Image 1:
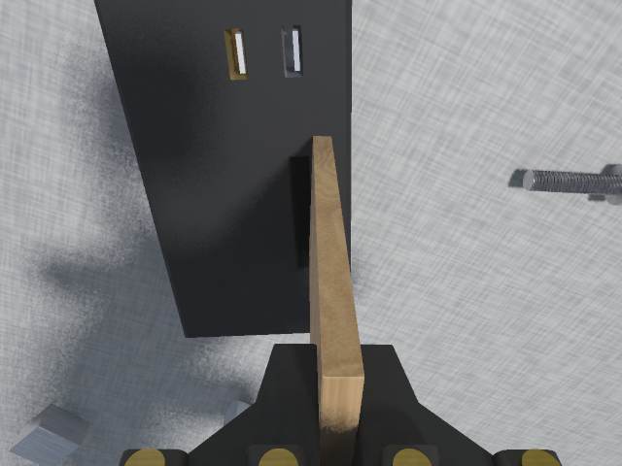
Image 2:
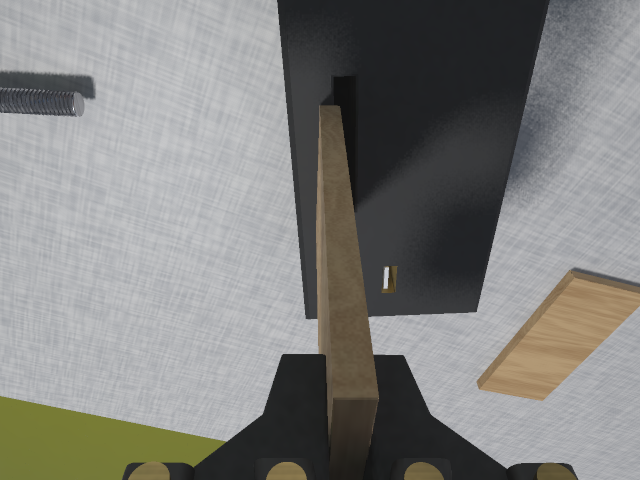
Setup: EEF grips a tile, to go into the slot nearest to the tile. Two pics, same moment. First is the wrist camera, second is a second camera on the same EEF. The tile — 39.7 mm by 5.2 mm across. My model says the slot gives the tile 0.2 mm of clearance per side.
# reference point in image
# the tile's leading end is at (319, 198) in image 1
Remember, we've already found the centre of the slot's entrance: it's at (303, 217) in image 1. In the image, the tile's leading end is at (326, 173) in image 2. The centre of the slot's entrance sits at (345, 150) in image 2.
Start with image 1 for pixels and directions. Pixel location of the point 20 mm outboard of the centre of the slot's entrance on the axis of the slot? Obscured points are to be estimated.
(302, 254)
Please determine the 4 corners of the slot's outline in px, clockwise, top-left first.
(289, 157), (309, 157), (314, 268), (297, 268)
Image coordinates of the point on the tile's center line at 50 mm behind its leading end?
(325, 308)
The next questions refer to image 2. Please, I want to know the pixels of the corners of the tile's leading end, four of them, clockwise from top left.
(319, 105), (339, 105), (332, 229), (315, 229)
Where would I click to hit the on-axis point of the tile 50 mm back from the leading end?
(334, 300)
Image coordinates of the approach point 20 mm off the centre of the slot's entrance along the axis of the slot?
(350, 188)
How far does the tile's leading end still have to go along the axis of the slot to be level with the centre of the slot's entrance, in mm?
0.4 mm
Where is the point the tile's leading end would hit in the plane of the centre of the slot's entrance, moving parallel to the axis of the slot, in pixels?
(326, 172)
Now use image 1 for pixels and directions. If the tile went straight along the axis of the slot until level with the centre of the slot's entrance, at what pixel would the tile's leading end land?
(319, 198)
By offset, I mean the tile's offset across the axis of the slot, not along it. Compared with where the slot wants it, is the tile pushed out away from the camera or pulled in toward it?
Pulled in
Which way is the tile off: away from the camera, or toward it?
toward
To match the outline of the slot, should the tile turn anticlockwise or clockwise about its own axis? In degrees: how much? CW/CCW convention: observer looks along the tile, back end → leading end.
anticlockwise, 4.1°
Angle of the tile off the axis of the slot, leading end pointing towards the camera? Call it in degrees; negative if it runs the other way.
-0.6
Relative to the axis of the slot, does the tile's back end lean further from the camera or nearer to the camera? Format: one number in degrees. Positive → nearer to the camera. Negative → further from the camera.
+0.6
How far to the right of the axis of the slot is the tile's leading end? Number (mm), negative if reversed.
+5.2
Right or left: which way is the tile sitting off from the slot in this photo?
right
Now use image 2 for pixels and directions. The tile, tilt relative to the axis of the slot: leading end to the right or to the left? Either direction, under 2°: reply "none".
none
